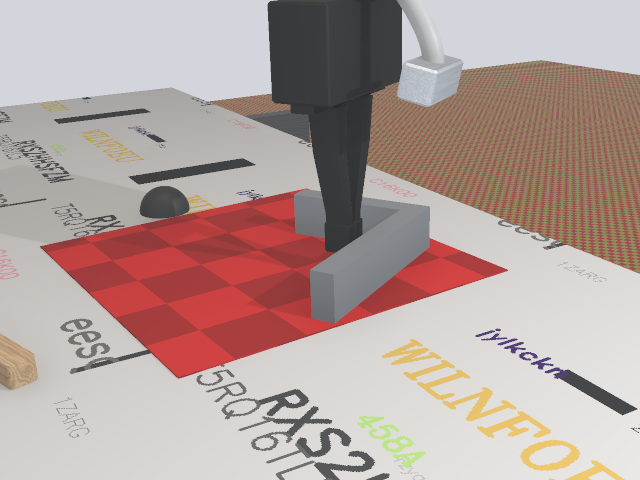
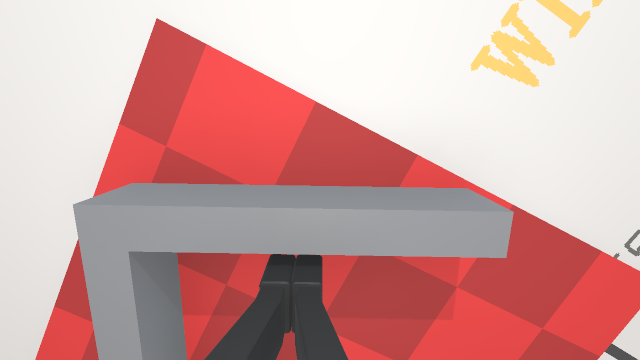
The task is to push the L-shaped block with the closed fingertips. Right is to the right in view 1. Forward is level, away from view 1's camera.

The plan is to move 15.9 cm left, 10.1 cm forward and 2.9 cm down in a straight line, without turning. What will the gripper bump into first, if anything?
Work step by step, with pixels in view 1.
Path of the gripper's tip: (344, 248) to (157, 243)
Height above the table: 2.0 cm to -0.9 cm
After 12.9 cm, a finger hits the table at (219, 247).
Answer: The table
